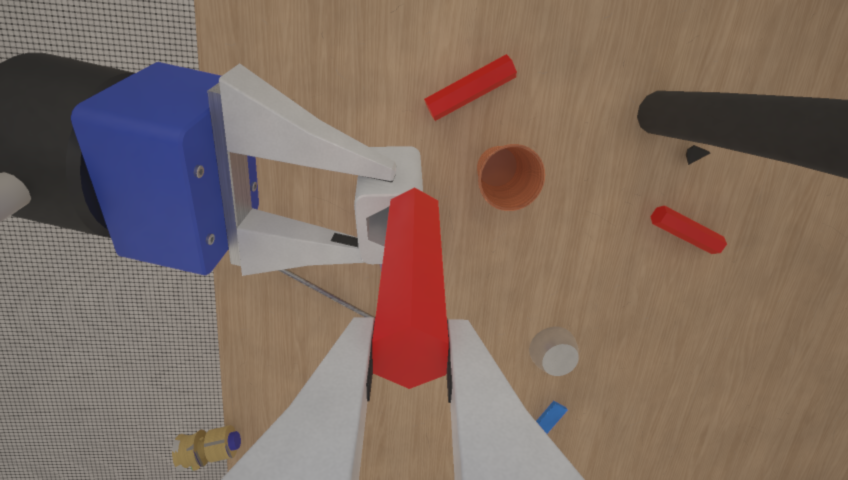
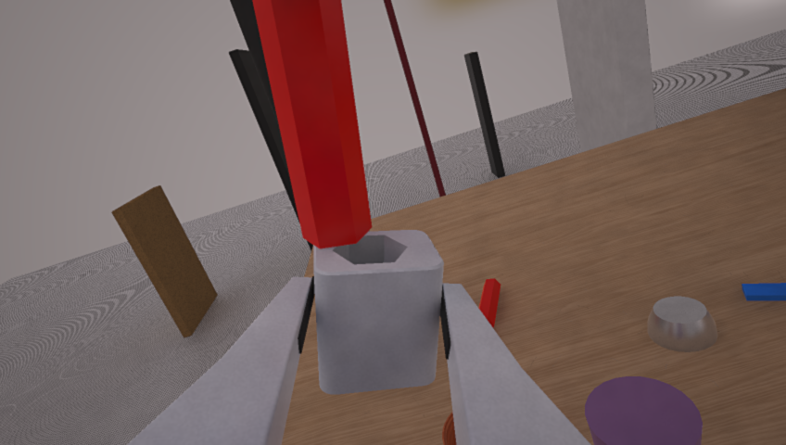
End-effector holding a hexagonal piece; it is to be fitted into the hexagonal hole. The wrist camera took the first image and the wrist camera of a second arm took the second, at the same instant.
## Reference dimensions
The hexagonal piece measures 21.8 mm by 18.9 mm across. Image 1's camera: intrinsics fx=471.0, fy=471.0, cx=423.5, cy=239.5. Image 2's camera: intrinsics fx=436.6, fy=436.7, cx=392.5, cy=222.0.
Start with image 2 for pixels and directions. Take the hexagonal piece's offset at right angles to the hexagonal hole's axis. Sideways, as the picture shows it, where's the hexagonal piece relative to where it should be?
Too far left

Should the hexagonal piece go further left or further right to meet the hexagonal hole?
right

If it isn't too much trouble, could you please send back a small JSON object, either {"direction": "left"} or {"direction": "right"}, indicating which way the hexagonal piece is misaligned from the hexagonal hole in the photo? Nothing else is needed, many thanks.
{"direction": "left"}

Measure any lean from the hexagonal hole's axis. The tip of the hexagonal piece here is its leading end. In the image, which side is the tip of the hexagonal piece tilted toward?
Right

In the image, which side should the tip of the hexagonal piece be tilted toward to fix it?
Left

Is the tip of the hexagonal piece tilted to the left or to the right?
The tip is tilted to the right.

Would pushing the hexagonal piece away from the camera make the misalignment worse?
Yes

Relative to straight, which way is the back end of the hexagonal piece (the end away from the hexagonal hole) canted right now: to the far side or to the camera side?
Camera side

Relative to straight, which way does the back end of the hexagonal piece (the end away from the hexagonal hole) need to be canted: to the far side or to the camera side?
Far side

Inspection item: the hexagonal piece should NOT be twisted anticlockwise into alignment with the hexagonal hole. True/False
False

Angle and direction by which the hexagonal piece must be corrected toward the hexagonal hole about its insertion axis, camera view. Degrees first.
2.0° counterclockwise

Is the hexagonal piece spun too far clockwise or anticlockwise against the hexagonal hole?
clockwise
